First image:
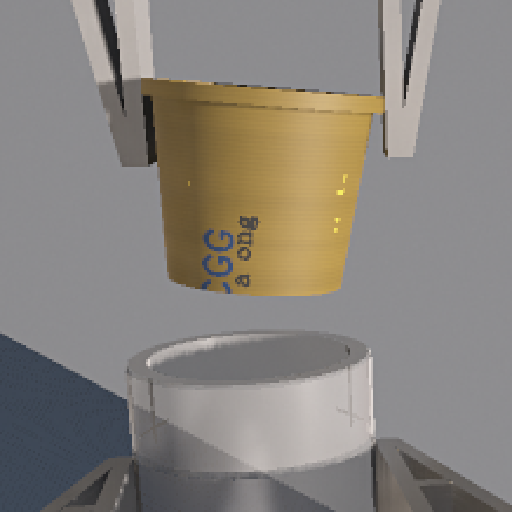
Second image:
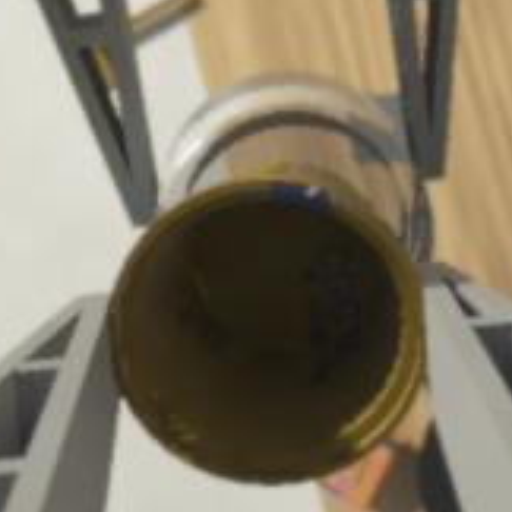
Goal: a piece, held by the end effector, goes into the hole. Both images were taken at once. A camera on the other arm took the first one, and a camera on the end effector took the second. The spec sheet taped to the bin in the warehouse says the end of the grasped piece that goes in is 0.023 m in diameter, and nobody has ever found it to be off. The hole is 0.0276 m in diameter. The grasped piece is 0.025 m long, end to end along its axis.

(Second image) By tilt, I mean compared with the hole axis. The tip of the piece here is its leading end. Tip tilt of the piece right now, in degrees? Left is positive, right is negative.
-6°

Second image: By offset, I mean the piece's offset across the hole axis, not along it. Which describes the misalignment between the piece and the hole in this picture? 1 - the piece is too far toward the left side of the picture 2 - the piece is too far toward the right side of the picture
1

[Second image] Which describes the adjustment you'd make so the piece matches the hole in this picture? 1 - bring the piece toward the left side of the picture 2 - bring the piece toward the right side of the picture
2

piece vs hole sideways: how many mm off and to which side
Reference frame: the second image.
1.4 mm, left
